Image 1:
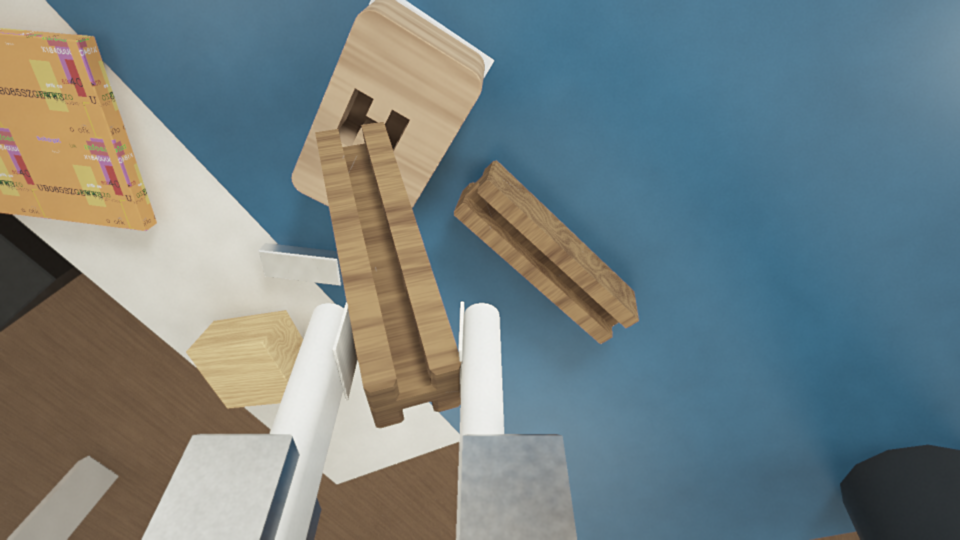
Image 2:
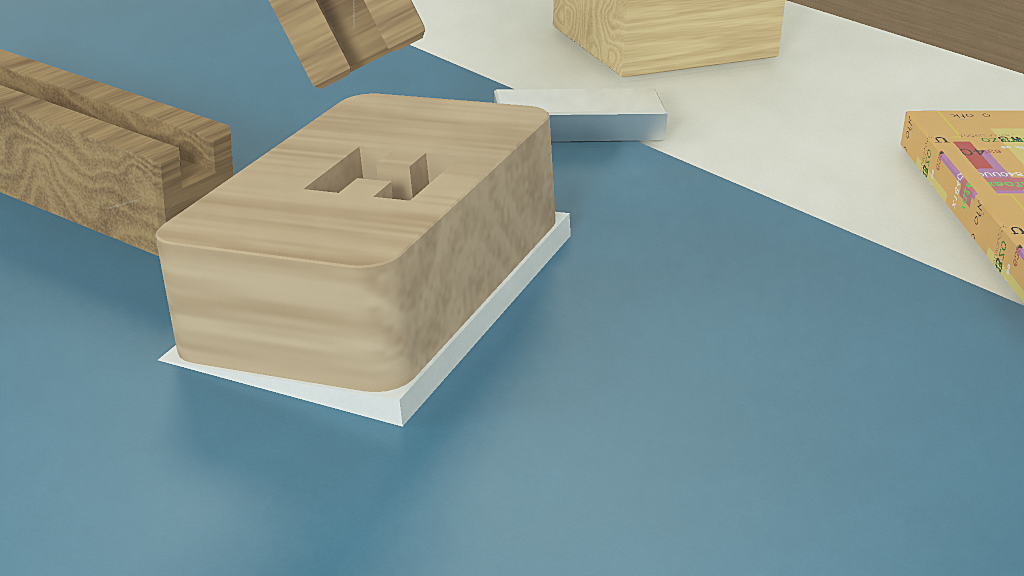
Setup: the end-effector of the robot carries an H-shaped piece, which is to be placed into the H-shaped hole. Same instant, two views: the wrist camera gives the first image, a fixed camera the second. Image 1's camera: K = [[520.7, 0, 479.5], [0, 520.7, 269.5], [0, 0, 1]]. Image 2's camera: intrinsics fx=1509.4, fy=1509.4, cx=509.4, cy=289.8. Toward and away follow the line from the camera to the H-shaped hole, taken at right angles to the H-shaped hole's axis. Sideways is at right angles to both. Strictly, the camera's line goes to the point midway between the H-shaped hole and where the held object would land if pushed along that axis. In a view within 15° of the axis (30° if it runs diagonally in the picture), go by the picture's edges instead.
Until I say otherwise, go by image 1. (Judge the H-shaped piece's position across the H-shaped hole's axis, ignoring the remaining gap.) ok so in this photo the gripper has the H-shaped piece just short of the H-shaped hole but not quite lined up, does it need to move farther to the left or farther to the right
farther to the right
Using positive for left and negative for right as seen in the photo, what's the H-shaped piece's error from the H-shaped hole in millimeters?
+0.9 mm
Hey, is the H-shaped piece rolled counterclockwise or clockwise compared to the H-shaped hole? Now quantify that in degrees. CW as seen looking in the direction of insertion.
counterclockwise, 31°
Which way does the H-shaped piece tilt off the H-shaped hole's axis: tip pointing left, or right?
left
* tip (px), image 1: (354, 152)
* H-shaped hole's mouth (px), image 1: (370, 129)
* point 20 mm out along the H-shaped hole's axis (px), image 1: (359, 148)
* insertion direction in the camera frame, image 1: [0.06, -0.60, 0.80]
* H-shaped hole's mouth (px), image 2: (383, 172)
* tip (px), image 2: (373, 60)
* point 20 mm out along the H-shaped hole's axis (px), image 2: (373, 81)
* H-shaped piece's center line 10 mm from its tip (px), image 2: (350, 15)
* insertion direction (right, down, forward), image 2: [0.07, 0.89, 0.45]
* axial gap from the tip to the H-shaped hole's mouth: 24.9 mm
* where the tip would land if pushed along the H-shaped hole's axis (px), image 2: (386, 173)
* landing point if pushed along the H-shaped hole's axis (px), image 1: (369, 127)
